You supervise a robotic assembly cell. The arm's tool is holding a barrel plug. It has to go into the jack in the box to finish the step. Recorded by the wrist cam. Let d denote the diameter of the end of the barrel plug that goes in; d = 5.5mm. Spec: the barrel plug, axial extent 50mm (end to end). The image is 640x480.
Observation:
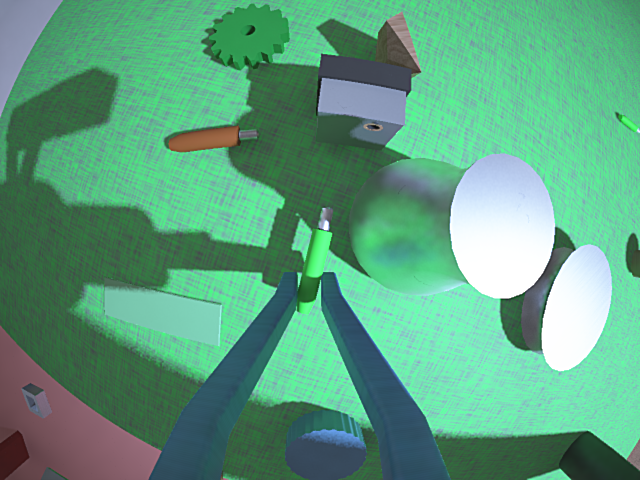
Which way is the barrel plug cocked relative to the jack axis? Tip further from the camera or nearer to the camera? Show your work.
If it were straight, the barrel plug would be seen about 85° from end-on
It's seen about 83° from end-on
Its rear end leans 85 - 83 = 2° nearer to the camera, so its tip points further from the camera
Final answer: Further
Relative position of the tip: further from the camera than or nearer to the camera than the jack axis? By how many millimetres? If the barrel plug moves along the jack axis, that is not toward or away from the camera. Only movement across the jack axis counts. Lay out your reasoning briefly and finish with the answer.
Tip at x=328, y=207, jack at x=373, y=127
Gap along the axis ≈ 36.0 mm
Pushed straight in, it lands at x=336, y=133
Its miss has a component of 10.5 px further from the camera
Scale that way ≈ 0.77 px/mm
Offset = 10.5 / 0.77 = 13.6 mm
Final answer: Further, 13.6 mm
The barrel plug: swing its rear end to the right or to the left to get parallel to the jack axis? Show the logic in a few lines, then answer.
Tip at x=328, y=207
30 mm back along its center line: x=312, y=271
If it were straight, that would be at x=320, y=272
The difference has a component of 7.9 px to the left
At about 2.16 px/mm, that's 7.9 / 2.16 = 3.7 mm
Its rear end leans asin(3.7 / 30) = 7° that way, so its tip points to the right
Final answer: Right
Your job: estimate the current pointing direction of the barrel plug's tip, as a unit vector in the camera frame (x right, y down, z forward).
[0.24, -0.97, 0.00]
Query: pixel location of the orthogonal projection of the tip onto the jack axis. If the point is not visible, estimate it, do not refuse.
x=365, y=209
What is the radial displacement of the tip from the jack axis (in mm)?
21.3 mm
